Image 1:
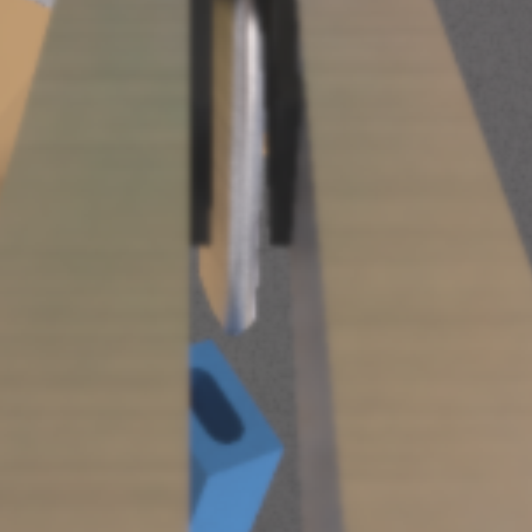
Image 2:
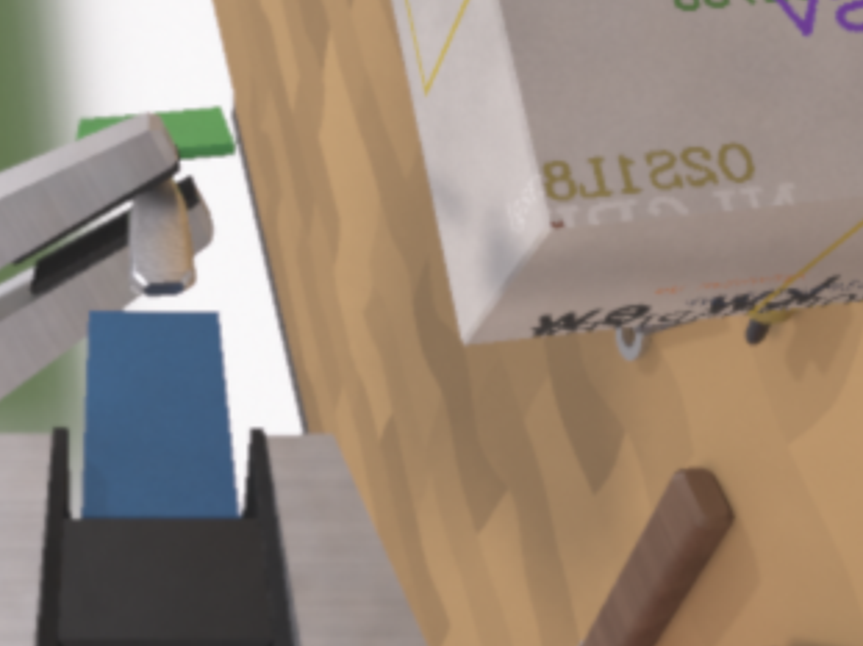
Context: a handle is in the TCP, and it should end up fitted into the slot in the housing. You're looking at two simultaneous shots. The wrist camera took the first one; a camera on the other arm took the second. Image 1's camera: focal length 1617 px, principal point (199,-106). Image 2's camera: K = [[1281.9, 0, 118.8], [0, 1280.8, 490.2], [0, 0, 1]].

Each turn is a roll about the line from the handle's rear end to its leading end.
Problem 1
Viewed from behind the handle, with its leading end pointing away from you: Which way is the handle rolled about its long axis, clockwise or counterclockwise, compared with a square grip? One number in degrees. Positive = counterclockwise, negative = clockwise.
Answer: 24.4
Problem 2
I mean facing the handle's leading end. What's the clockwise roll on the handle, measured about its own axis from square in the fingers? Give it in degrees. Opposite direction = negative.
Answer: 24.4
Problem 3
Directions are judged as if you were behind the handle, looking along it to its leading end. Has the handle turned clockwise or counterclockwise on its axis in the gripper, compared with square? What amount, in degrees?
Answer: counterclockwise, 24.4 degrees
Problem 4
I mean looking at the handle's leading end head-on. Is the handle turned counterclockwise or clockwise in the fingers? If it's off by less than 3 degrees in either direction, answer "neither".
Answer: clockwise
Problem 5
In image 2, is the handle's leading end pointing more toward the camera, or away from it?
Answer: toward
